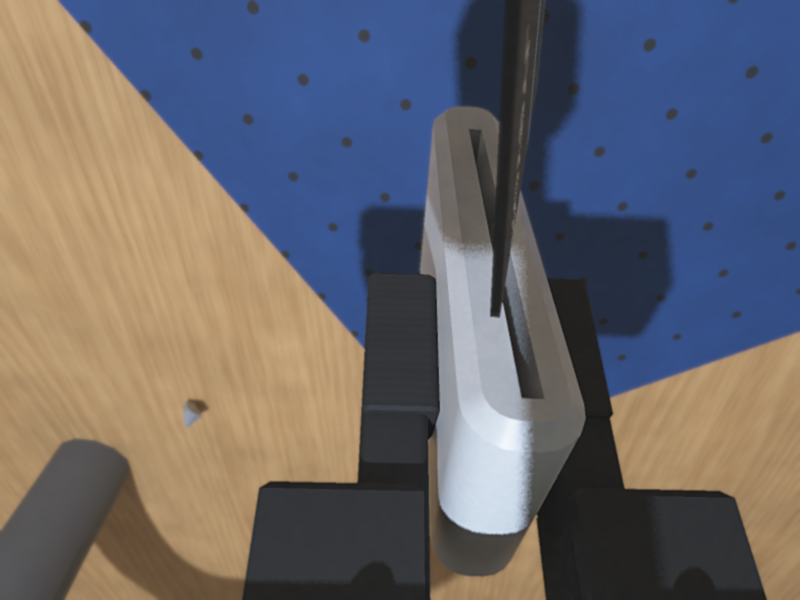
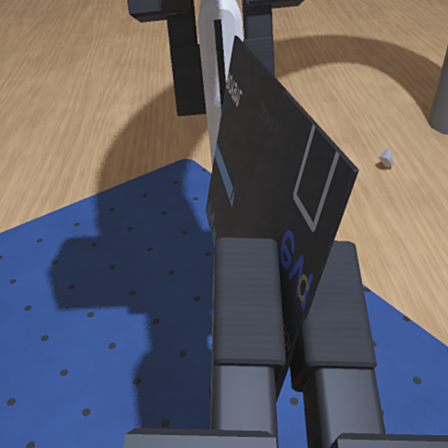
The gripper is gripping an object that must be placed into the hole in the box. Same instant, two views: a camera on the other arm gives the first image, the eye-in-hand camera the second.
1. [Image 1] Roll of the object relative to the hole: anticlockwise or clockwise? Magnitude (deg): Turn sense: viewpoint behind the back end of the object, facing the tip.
Clockwise, 14 degrees

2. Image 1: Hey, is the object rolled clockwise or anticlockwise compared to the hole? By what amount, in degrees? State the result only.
Clockwise, 14 degrees

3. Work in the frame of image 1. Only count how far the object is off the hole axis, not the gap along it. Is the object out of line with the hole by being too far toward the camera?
No

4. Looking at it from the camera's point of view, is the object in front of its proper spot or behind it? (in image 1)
behind

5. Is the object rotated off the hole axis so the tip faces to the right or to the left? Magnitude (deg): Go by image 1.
Right, 7 degrees

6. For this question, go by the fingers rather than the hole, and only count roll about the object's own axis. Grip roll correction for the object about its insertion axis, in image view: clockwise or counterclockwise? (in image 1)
counterclockwise

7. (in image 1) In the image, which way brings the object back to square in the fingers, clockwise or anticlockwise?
anticlockwise
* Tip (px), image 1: (520, 167)
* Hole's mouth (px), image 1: (495, 225)
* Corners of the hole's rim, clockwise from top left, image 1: (468, 129), (481, 129), (544, 397), (521, 397)
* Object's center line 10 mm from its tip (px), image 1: (527, 87)
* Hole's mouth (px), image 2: (225, 117)
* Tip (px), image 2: (219, 131)
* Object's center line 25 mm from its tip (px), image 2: (233, 166)
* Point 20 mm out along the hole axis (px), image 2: (226, 140)
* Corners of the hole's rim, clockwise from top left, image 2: (213, 20), (221, 19), (234, 195), (227, 195)
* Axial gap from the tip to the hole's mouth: 8 mm
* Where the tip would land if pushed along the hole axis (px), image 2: (219, 123)
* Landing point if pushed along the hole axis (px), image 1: (508, 218)
